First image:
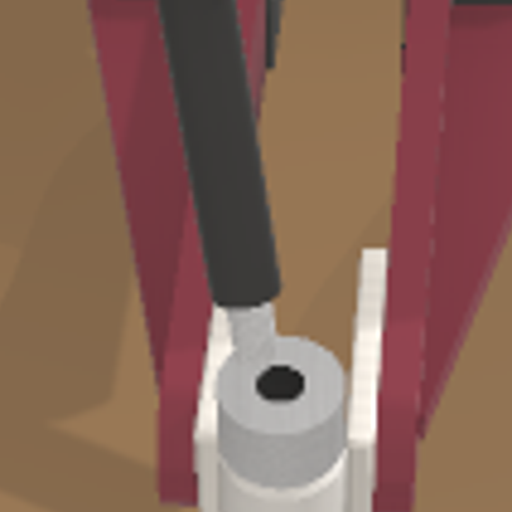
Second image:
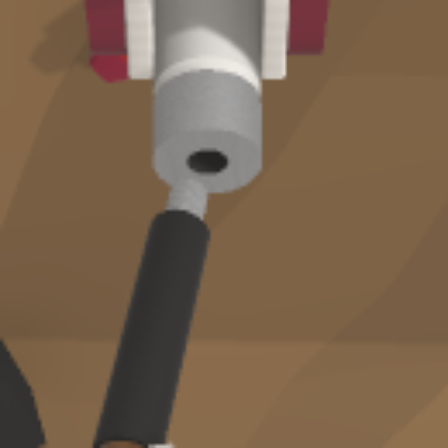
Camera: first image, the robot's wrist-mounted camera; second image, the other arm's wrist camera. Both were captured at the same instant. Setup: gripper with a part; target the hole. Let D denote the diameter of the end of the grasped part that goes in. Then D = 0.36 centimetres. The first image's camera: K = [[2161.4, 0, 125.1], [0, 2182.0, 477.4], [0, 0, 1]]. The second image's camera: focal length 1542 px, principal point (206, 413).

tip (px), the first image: (257, 355)
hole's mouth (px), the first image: (280, 384)
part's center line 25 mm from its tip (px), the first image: (206, 62)
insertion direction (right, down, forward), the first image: [0.07, 0.63, 0.78]
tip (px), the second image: (189, 193)
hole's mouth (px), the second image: (207, 162)
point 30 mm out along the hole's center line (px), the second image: (209, 445)
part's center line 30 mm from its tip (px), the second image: (133, 424)
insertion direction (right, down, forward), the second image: [0.00, -0.89, 0.45]
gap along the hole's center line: 3.5 mm
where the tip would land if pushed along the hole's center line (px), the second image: (189, 163)
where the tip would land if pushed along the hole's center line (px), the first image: (258, 384)
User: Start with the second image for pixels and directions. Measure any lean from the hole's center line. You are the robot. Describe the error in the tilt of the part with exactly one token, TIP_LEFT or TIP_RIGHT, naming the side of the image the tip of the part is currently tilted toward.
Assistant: TIP_RIGHT
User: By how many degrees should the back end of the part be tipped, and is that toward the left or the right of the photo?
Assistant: 9°, toward the right.
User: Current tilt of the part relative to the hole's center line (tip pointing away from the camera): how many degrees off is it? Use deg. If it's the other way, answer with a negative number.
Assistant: 16
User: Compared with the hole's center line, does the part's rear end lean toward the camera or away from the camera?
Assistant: toward
